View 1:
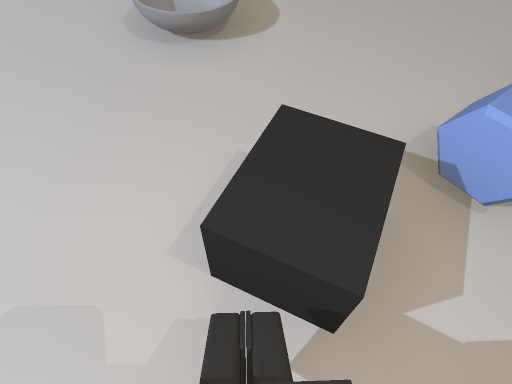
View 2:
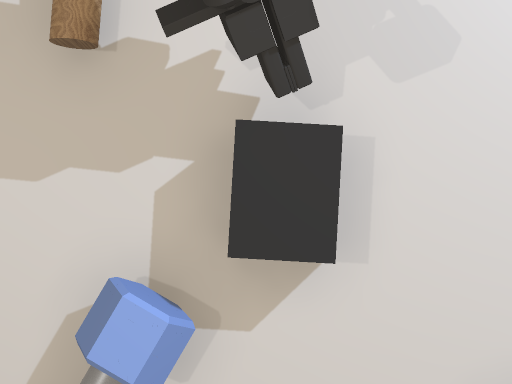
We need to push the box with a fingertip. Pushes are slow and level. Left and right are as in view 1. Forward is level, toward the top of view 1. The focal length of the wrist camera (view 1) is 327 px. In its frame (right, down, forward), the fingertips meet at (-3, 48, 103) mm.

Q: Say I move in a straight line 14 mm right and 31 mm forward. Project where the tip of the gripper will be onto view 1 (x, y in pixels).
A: (284, 254)

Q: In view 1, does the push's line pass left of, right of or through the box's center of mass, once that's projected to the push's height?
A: Through it

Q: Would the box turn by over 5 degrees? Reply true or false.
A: false
